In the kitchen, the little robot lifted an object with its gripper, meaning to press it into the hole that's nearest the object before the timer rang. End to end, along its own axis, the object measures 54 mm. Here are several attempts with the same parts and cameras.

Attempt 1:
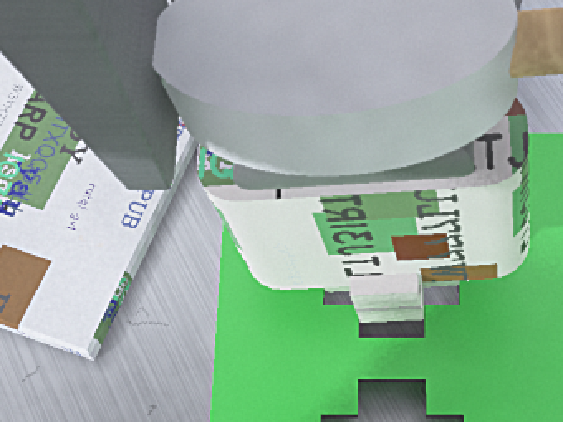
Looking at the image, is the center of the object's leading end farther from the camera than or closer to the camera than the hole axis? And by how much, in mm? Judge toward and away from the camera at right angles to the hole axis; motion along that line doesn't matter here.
0.0 mm
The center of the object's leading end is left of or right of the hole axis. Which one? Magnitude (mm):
right, 0.1 mm
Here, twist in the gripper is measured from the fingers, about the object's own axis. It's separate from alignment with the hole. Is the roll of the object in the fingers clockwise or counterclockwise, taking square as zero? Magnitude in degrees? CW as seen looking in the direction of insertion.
0 degrees
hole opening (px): (391, 273)
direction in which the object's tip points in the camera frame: [0.13, 0.45, 0.89]
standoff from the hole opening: 4.6 mm

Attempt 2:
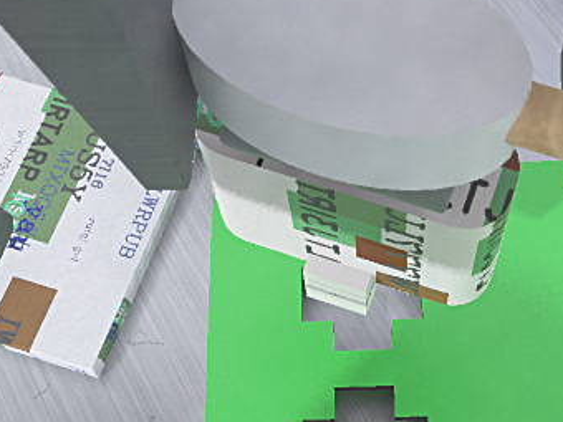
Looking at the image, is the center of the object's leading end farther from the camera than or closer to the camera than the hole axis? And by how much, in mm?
closer, 2.1 mm
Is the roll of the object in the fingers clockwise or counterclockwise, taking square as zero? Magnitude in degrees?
clockwise, 19 degrees
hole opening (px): (361, 292)
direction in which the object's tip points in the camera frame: [0.00, 0.40, 0.92]
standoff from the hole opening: 23.4 mm

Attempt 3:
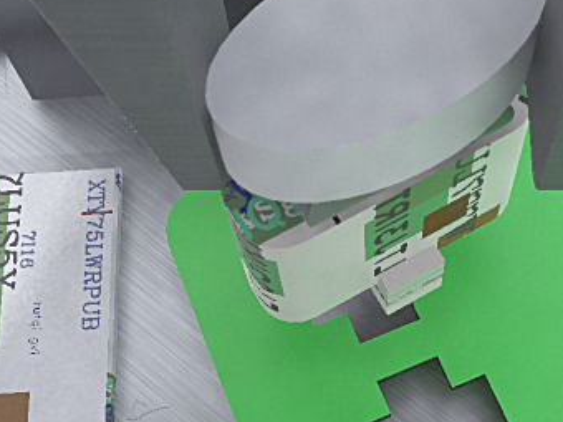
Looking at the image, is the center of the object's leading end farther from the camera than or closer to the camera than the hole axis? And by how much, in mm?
farther, 1.3 mm
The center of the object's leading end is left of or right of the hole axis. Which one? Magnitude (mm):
right, 2.5 mm
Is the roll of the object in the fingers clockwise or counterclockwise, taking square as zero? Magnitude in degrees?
counterclockwise, 30 degrees
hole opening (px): (363, 273)
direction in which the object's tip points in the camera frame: [0.00, 0.40, 0.92]
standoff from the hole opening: 6.0 mm

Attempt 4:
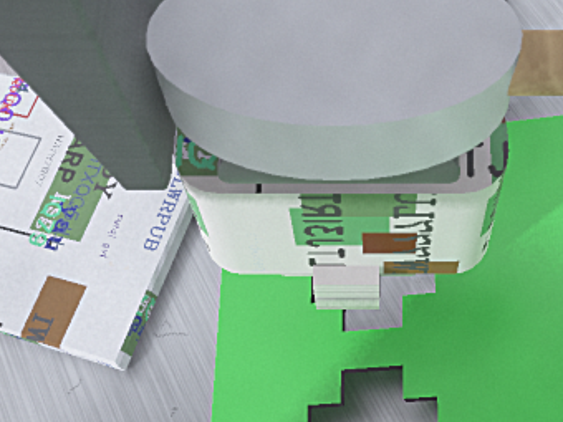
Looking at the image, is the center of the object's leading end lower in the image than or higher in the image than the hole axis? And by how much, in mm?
lower, 2.3 mm
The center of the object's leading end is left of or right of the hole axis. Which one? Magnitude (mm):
0.0 mm
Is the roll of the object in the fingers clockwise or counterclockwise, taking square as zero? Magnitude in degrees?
0 degrees
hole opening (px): (372, 269)
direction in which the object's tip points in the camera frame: [0.00, 0.40, 0.92]
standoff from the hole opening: 13.3 mm

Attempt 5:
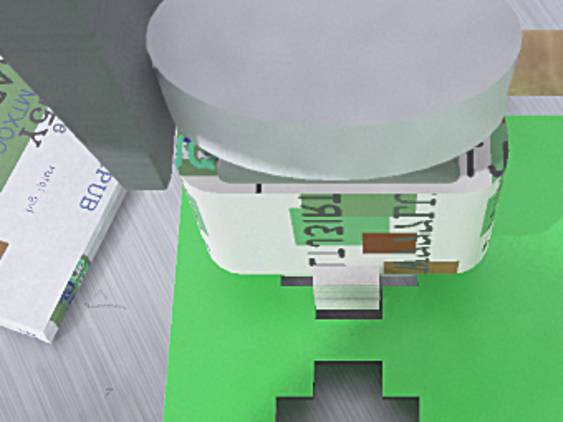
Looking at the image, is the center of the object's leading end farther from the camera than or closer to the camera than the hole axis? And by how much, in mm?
0.0 mm
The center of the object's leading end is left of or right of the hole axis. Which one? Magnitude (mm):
0.0 mm
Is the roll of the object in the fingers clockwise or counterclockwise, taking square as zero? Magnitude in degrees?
0 degrees
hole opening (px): (349, 255)
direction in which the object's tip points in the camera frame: [0.00, 0.40, 0.92]
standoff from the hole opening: 2.4 mm

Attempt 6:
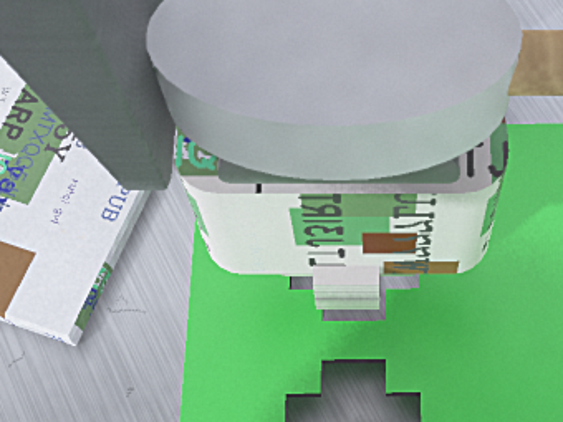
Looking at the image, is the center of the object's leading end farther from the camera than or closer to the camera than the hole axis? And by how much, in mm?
closer, 2.7 mm
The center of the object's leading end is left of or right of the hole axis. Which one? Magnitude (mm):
left, 0.5 mm
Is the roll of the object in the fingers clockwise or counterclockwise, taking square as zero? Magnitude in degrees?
0 degrees
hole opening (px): (354, 260)
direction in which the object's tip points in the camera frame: [0.00, 0.40, 0.92]
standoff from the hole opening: 10.7 mm

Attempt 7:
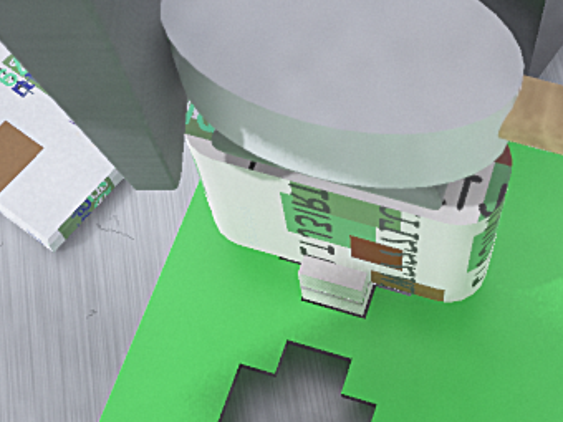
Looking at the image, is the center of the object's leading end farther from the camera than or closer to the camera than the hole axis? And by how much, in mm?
closer, 0.3 mm
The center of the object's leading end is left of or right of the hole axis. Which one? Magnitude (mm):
left, 0.1 mm
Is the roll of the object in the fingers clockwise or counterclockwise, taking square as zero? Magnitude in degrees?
clockwise, 17 degrees
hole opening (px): (354, 247)
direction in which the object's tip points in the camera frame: [0.00, 0.40, 0.92]
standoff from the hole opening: 0.2 mm

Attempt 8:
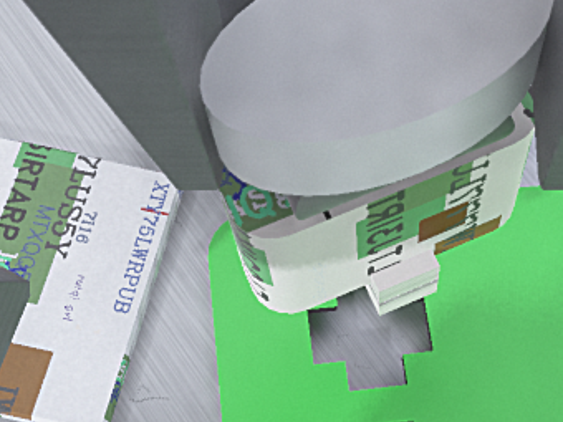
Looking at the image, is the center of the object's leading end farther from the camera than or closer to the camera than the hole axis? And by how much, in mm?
farther, 3.0 mm
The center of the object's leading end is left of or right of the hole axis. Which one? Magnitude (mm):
left, 1.1 mm
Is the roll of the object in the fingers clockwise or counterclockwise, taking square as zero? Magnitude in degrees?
counterclockwise, 24 degrees
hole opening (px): (369, 330)
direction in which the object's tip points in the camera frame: [0.00, 0.40, 0.92]
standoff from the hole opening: 25.7 mm
